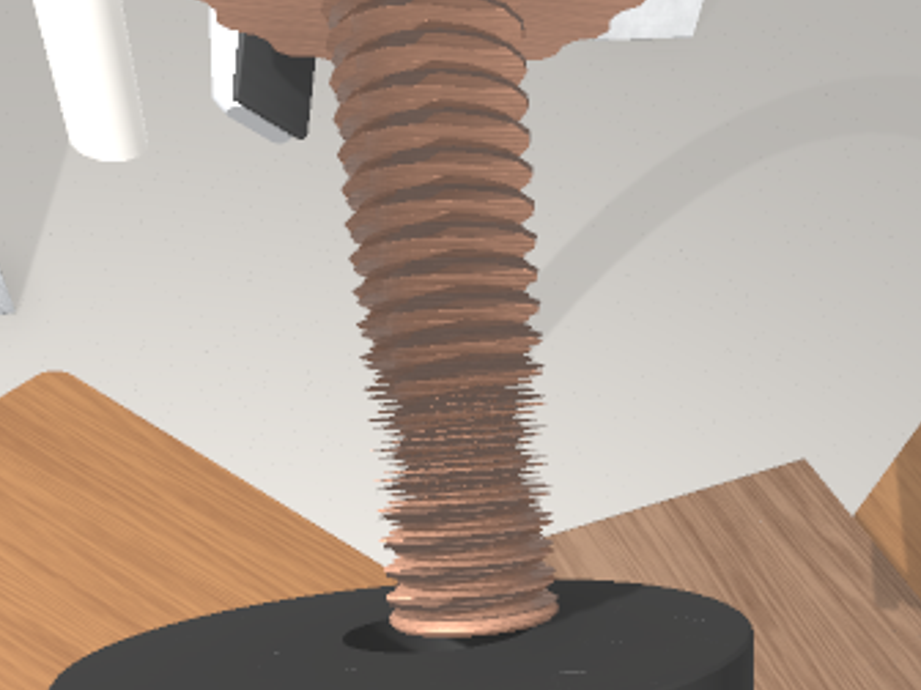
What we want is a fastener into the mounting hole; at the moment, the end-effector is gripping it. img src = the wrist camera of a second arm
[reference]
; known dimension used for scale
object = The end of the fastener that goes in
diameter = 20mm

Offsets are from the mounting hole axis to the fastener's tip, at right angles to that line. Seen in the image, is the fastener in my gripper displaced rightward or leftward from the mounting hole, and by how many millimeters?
Rightward, 4.1 mm

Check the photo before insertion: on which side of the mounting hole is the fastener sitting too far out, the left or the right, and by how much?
The right, 4.1 mm

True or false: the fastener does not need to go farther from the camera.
True

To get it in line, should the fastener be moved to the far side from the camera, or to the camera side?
To the camera side, 3.5 mm.
